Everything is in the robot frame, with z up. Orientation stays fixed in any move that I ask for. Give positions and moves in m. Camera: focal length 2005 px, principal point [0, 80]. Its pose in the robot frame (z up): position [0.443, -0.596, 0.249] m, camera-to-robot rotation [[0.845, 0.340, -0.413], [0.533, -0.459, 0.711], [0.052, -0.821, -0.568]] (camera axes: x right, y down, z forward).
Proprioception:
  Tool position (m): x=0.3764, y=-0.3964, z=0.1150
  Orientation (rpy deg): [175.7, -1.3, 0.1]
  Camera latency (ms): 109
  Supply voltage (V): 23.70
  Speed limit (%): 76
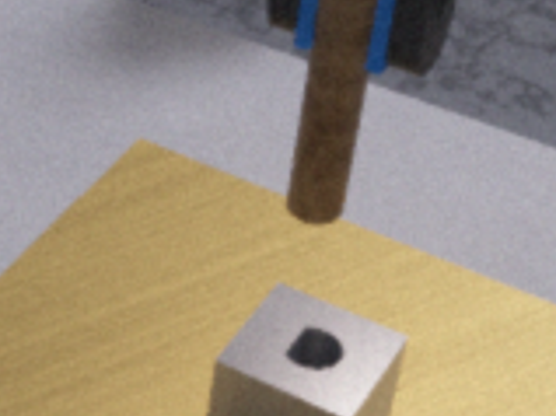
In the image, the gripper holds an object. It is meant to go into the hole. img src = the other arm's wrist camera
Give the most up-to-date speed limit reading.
76%
